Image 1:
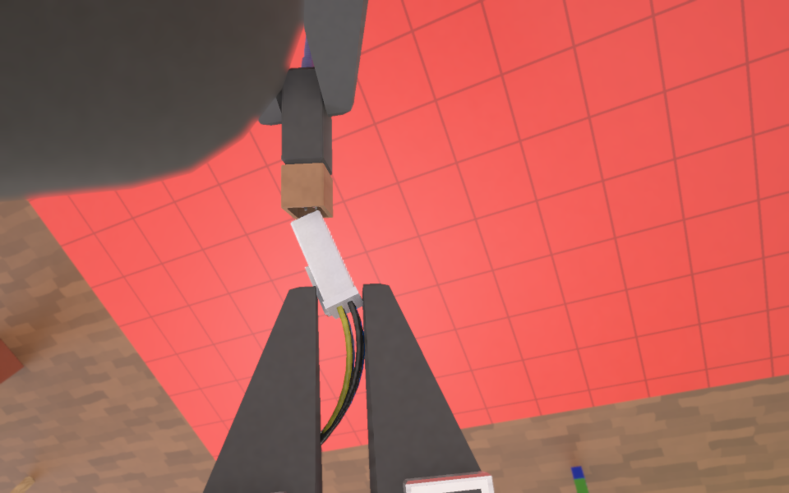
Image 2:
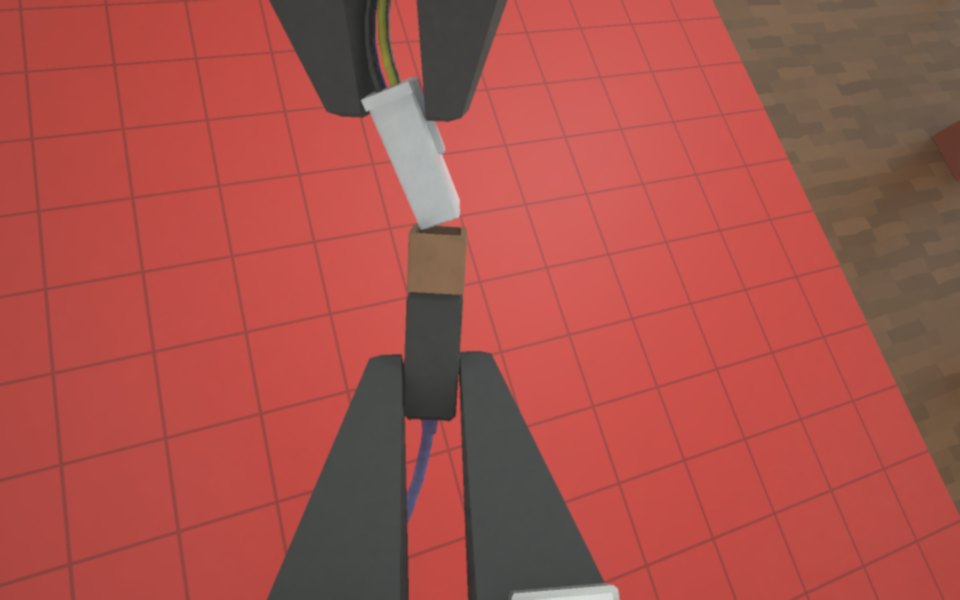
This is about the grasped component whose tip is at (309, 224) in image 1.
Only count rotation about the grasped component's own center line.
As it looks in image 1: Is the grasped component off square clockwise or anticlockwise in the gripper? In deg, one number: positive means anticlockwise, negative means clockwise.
10.1
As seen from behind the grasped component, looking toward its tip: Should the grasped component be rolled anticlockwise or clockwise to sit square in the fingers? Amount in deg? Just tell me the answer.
10.1° clockwise
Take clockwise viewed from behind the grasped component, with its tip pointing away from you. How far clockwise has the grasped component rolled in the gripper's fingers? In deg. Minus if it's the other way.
-10.1
